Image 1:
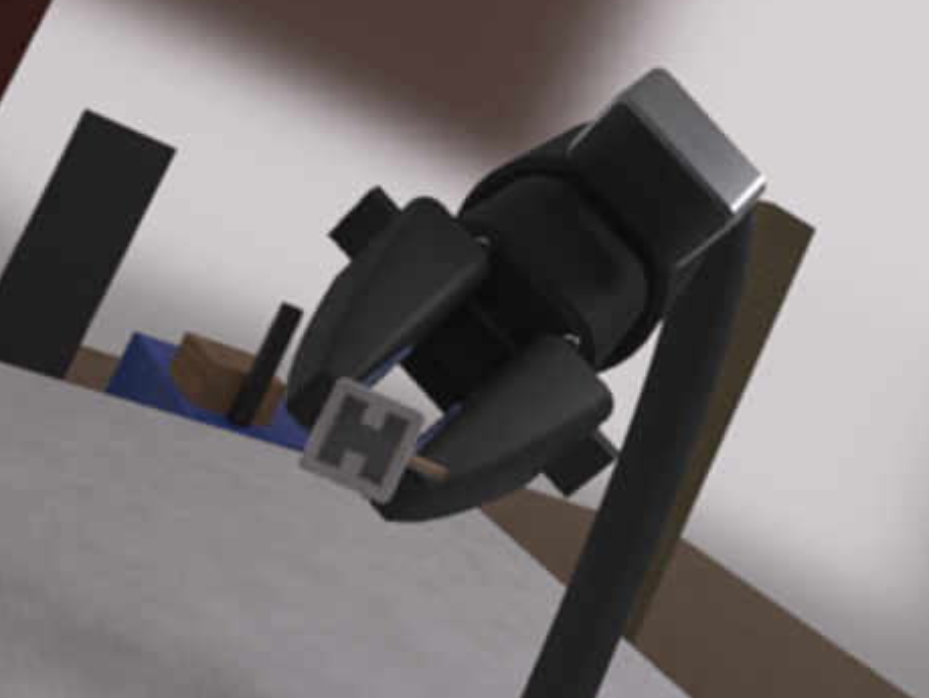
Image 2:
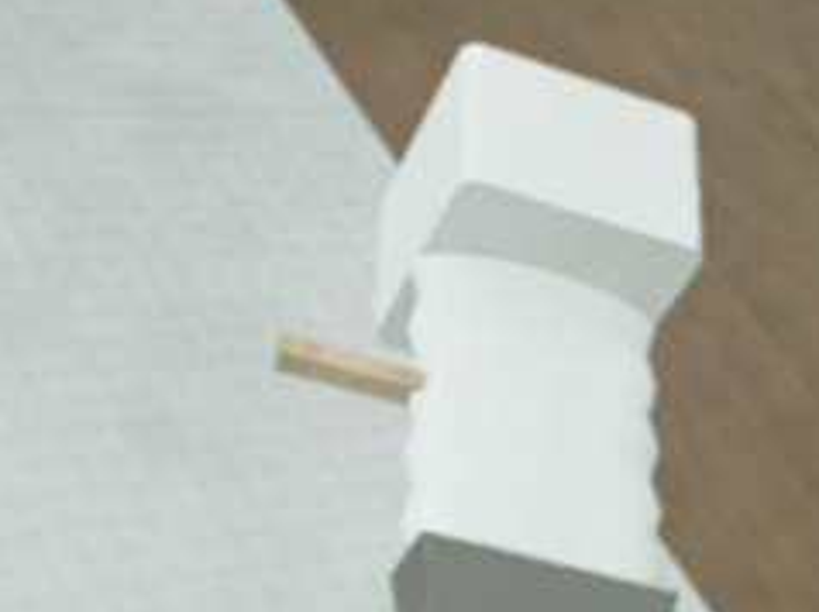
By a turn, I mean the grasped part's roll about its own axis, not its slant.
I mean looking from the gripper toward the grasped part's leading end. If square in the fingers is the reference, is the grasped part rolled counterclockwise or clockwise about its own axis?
Clockwise

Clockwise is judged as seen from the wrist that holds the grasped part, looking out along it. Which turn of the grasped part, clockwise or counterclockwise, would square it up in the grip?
Counterclockwise
